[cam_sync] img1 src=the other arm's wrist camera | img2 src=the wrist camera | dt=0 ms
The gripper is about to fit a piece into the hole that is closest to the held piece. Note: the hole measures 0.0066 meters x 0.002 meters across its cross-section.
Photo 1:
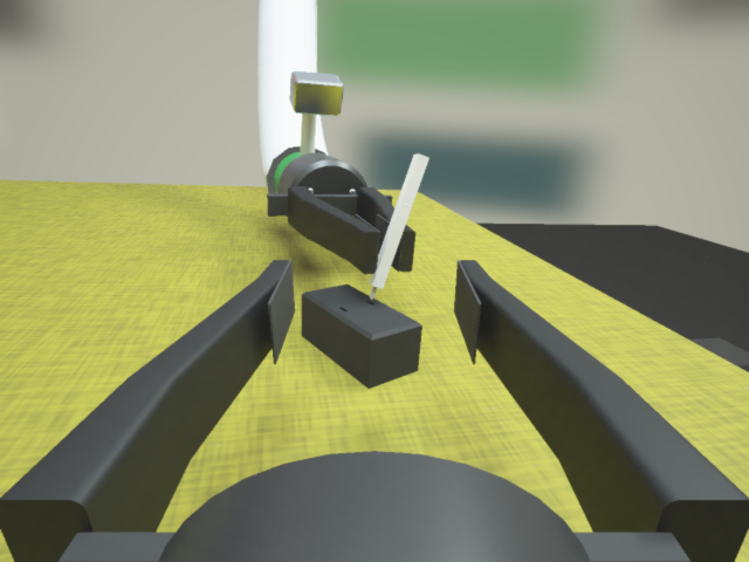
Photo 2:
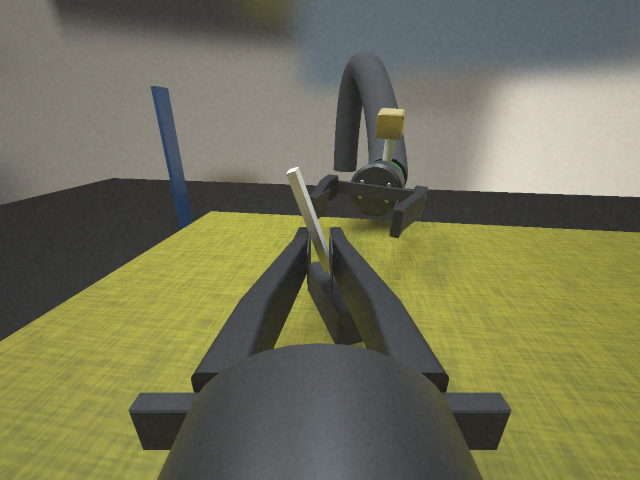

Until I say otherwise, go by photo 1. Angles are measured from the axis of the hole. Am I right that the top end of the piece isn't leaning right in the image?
No
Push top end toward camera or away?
toward
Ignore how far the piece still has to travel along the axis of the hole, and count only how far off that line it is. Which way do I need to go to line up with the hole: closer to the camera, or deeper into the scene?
Deeper into the scene.
